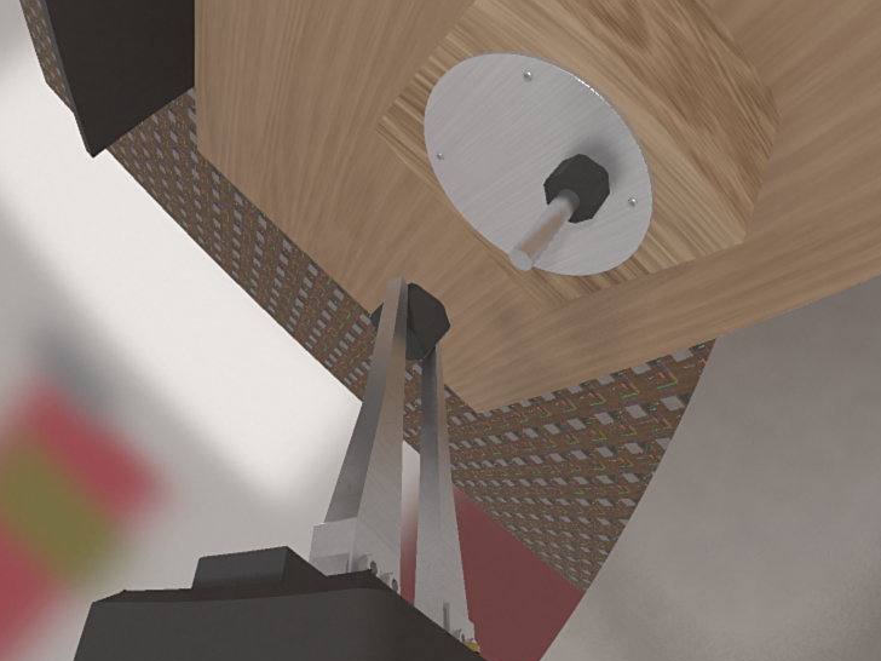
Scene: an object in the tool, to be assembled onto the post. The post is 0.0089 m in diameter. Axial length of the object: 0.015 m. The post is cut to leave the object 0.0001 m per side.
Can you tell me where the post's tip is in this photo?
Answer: [520, 260]
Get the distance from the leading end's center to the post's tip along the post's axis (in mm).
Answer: 27 mm
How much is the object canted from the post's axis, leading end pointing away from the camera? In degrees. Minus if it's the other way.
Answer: 2
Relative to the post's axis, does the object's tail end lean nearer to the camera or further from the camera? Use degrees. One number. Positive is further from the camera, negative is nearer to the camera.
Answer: -2
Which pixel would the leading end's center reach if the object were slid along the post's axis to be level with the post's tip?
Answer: [468, 257]
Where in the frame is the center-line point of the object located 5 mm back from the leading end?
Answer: [414, 317]
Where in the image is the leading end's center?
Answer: [423, 307]
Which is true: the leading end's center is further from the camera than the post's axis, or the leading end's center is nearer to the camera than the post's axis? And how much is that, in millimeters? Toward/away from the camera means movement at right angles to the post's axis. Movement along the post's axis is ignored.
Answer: further, 19 mm
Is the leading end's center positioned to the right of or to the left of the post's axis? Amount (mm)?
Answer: left, 14 mm
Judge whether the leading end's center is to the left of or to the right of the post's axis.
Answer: left
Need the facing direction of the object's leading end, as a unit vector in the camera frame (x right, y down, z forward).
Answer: [0.61, -0.66, 0.44]
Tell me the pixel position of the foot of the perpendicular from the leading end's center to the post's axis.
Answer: [475, 315]
